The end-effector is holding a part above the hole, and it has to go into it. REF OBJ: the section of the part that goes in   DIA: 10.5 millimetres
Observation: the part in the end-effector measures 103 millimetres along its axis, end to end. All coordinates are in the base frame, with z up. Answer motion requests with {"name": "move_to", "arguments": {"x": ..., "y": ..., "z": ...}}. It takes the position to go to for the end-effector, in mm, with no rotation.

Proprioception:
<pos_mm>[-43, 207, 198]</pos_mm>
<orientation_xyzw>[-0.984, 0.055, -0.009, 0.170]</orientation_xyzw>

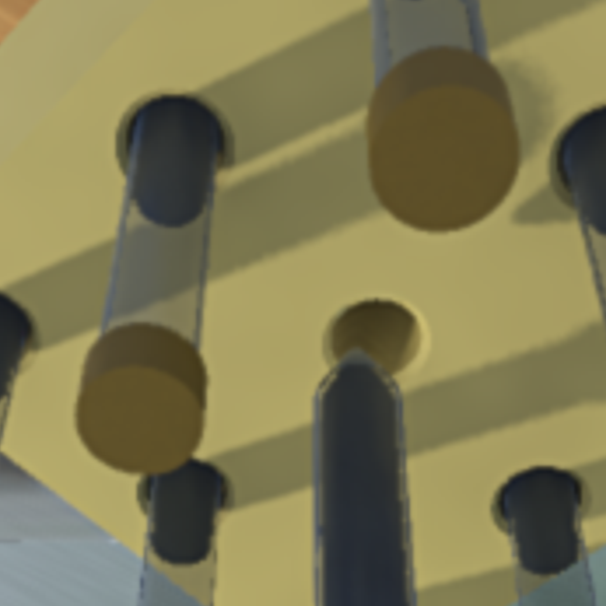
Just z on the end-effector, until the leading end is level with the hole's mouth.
{"name": "move_to", "arguments": {"x": -43, "y": 207, "z": 180}}
